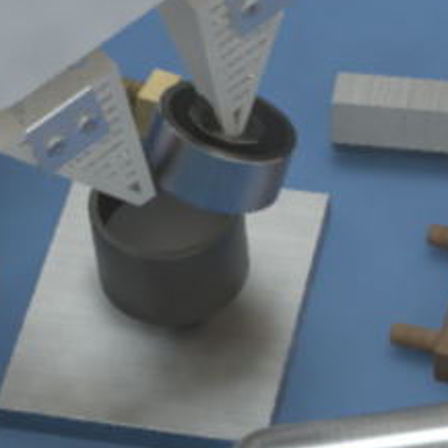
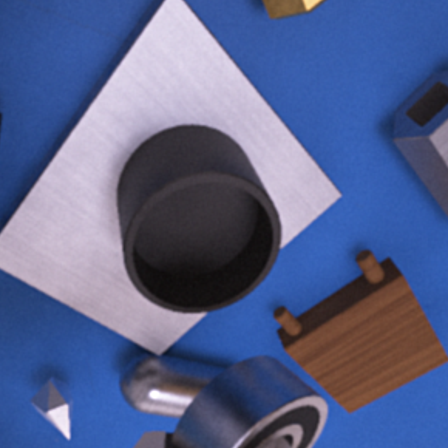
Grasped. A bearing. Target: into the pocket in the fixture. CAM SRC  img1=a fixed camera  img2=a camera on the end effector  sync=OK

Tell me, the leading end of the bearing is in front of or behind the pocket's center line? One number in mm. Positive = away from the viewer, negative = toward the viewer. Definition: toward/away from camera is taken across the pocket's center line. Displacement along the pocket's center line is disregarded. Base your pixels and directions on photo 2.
+23.6
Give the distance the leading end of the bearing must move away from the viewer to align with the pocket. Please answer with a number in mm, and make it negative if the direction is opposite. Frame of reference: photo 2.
-23.6
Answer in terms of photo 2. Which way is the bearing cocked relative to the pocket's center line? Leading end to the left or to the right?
left
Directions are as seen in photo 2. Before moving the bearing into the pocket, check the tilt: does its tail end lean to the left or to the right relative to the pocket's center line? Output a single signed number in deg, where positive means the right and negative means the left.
+26
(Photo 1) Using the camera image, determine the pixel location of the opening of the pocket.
[165, 198]
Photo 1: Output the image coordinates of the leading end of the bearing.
[210, 171]
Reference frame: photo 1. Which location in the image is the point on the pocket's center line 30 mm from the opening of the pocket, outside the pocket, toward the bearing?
[154, 115]
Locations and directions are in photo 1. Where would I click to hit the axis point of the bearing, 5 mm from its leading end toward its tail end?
[216, 153]
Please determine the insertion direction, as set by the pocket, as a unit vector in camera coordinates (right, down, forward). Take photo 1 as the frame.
[0.05, 0.70, 0.72]
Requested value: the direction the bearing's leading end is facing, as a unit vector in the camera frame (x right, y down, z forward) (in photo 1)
[-0.30, 0.83, 0.47]
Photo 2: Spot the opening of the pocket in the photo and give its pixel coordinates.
[203, 252]
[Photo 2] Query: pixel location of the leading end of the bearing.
[230, 414]
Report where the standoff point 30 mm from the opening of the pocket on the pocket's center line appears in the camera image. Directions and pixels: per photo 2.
[231, 338]
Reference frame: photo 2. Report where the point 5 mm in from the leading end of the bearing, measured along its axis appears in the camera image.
[244, 428]
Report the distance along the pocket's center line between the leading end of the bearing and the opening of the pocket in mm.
31.2 mm
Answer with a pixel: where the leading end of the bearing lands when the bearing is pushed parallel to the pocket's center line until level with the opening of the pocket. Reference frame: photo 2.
[206, 326]
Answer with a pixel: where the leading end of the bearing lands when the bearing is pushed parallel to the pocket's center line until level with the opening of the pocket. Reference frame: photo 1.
[220, 257]
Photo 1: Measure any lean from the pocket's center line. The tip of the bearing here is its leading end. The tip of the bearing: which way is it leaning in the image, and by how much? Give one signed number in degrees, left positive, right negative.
22°
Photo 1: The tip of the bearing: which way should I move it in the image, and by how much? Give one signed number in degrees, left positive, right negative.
-22°
